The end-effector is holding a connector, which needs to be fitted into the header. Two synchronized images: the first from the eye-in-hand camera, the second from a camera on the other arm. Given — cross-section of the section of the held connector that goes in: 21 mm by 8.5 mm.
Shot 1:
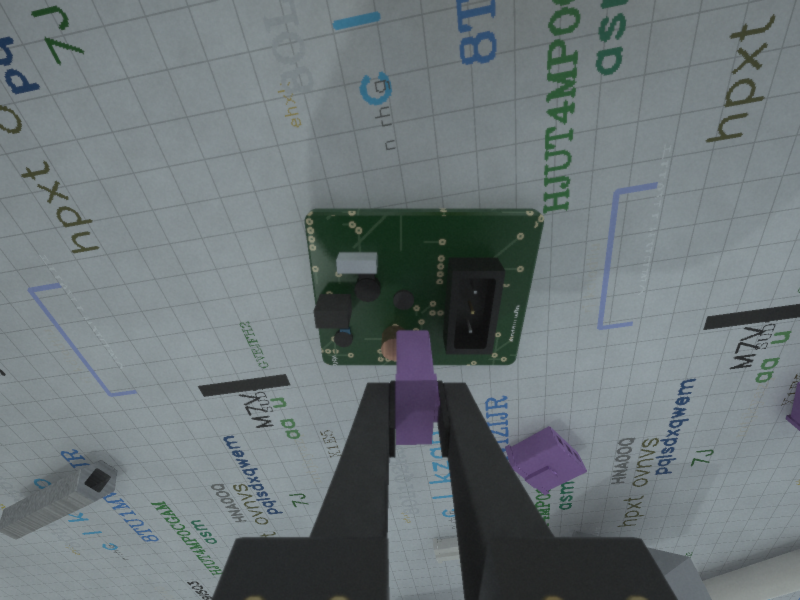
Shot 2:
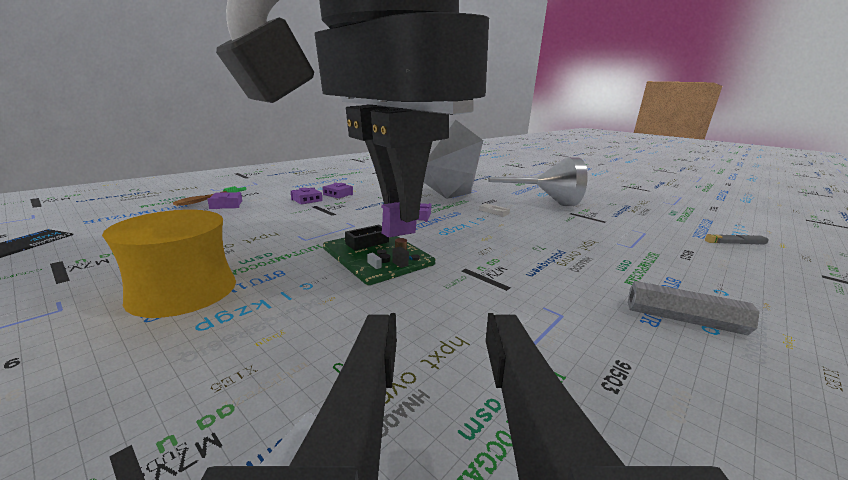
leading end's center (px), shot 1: (411, 360)
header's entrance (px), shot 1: (473, 315)
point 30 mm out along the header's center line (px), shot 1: (502, 399)
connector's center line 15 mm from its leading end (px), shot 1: (414, 402)
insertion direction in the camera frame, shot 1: [0.00, -0.50, 0.86]
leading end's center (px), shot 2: (398, 233)
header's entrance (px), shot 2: (367, 230)
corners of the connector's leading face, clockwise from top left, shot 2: (381, 233), (408, 229), (416, 233), (388, 237)
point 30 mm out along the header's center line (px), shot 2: (366, 185)
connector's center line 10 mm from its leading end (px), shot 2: (399, 218)
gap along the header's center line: 0.8 mm
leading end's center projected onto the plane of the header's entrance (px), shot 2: (398, 234)
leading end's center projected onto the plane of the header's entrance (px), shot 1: (411, 358)
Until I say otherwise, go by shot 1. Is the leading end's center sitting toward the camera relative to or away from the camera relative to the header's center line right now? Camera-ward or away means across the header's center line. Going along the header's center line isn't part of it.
away
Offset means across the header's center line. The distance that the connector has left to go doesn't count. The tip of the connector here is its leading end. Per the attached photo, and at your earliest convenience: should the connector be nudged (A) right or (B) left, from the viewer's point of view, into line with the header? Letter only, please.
A
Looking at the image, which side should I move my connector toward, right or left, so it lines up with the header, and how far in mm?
Right, 18.2 mm
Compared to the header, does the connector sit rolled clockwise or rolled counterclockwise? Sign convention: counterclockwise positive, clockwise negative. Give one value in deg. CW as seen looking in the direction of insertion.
0
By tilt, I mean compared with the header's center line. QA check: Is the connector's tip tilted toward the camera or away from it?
The tip is tilted 4° toward the camera.
